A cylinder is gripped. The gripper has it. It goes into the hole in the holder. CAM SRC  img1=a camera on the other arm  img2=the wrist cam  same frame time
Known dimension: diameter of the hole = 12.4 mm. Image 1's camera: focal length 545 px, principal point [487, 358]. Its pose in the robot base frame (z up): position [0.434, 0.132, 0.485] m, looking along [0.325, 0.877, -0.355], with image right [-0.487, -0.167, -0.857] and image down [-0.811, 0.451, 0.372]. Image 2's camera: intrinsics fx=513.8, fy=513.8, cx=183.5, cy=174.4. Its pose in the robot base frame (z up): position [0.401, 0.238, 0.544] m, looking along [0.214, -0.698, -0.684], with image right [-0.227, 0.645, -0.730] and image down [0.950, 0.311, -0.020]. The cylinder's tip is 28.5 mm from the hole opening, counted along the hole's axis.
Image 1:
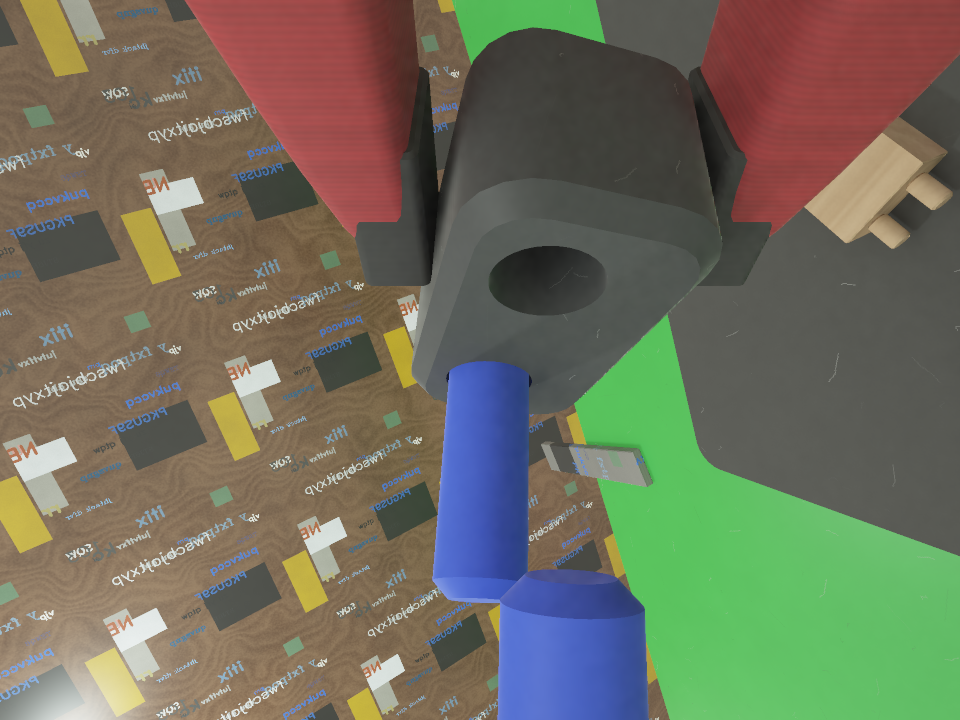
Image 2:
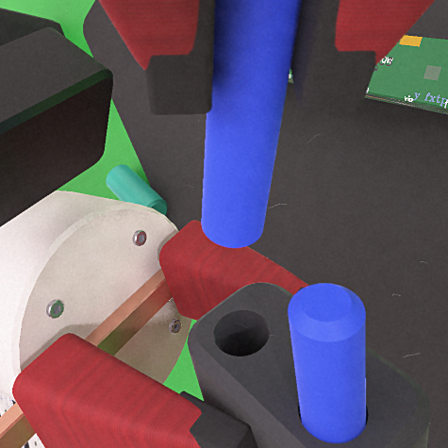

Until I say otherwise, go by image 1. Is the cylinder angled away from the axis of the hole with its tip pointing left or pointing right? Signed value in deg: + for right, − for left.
+1
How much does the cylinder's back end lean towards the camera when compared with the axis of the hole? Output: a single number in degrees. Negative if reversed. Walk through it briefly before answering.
If it were straight, the cylinder would be seen about 84° from end-on
It's seen about 98° from end-on
Its back end leans 98 - 84 = 14° away from the camera, so its tip points towards the camera
Answer: -14
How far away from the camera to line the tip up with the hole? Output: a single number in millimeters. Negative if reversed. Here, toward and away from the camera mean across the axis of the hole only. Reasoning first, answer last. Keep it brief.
Image 1: tip at [570, 576], hole at [547, 284]
Image 2: tip at [231, 231], hole at [241, 332]
Let g be the gap along the axis, d the offset away from image 1's camera, and s the offset to the right in image 1
s ≈ 1.6 mm
In image 1 it looks 24.0 mm out along the axis: 0.81 g + 0.58 d - 0.01 s = 24.0
In image 2 it looks 18.4 mm out along the axis: 0.63 g - 0.46 d + 0.62 s = 18.4
Solving: g = 28.7 mm, d = 1.4 mm
Answer: -1.4
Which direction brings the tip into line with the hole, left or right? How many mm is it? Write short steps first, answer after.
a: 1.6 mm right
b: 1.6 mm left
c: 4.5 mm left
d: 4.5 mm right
Tip at [570, 576], hole at [547, 284]
Gap along the axis ≈ 28.5 mm
Pushed straight in, it lands at [562, 290]
Its miss has a component of 15.3 px right
Scale that way ≈ 9.51 px/mm
Offset = 15.3 / 9.51 = 1.6 mm
Answer: b
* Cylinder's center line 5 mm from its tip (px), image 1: [571, 642]
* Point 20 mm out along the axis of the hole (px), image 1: [549, 470]
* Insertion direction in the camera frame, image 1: [0.04, -0.89, 0.46]
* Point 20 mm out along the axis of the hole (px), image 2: [227, 266]
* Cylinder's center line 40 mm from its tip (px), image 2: [252, 37]
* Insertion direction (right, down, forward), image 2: [0.19, 0.82, 0.54]
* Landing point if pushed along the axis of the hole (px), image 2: [250, 328]
